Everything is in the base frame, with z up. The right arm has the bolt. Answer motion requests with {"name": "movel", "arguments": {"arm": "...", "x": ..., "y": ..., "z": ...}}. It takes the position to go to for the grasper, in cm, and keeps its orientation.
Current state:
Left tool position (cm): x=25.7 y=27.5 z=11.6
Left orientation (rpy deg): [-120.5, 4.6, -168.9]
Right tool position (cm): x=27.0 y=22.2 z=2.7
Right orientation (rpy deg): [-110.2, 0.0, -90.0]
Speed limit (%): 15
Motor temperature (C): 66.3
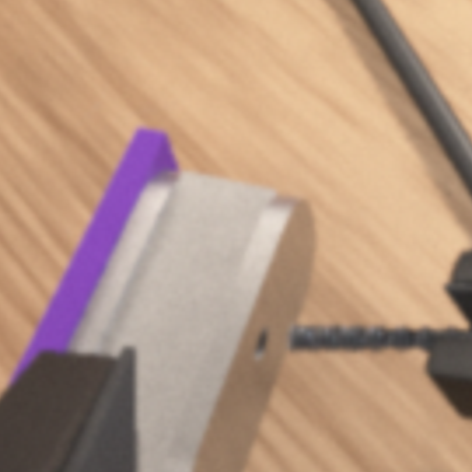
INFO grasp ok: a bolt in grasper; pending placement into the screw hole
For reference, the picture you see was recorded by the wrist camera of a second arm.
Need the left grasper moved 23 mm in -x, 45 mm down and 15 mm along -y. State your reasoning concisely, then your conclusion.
Now at x=25.7 y=27.5 z=11.6
Move by x=-2.3 y=-1.5 z=-4.5
x: 25.7 - 2.3 = 23.4
y: 27.5 - 1.5 = 26.0
z: 11.6 - 4.5 = 7.1
Answer: {"name": "movel", "arguments": {"arm": "left", "x": 23.4, "y": 26.0, "z": 7.1}}
